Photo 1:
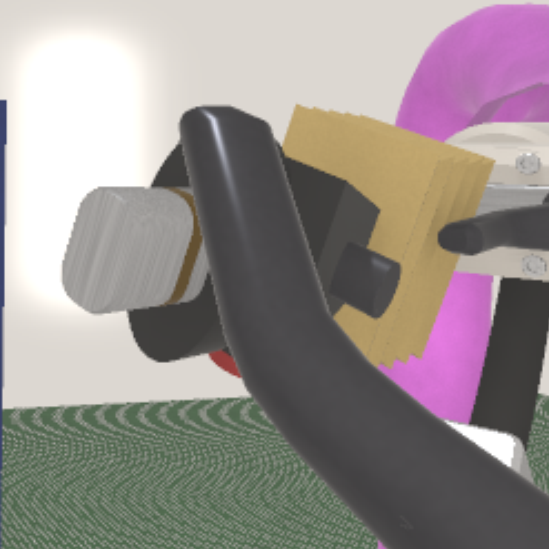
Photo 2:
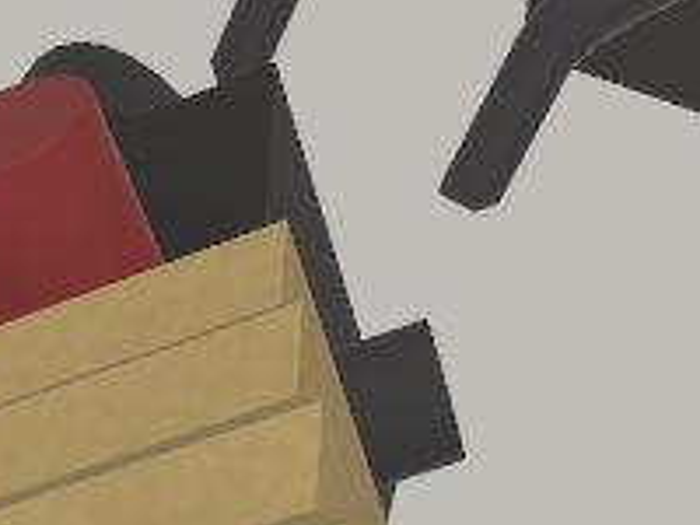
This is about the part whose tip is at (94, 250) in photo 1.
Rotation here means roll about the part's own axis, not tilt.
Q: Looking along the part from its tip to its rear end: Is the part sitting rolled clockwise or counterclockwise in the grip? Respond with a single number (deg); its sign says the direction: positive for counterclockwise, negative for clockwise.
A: -20
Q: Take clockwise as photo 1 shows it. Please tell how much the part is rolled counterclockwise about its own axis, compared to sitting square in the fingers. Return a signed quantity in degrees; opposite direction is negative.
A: -20
